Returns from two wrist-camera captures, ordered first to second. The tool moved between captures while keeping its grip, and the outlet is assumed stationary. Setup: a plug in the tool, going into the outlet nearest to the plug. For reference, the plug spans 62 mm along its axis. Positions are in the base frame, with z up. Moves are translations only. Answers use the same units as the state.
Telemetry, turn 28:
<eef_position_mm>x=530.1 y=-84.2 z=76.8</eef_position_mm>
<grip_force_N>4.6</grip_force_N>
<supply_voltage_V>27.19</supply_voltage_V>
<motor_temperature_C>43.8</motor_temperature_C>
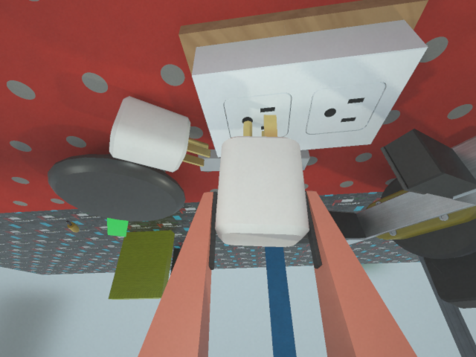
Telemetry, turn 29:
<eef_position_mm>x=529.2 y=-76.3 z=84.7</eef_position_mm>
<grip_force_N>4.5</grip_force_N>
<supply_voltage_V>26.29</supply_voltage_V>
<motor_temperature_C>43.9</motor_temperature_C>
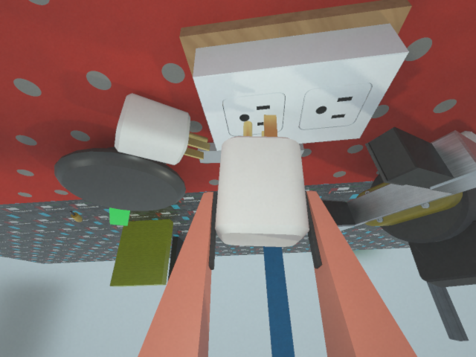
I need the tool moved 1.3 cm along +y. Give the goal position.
x=529.2 y=-63.3 z=84.7
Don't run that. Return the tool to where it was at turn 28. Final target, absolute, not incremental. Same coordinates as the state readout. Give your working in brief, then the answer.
Now at x=529.2 y=-76.3 z=84.7
Move by x=0.9 y=-7.9 z=-7.9
x: 529.2 + 0.9 = 530.1
y: -76.3 - 7.9 = -84.2
z: 84.7 - 7.9 = 76.8
Answer: x=530.1 y=-84.2 z=76.8
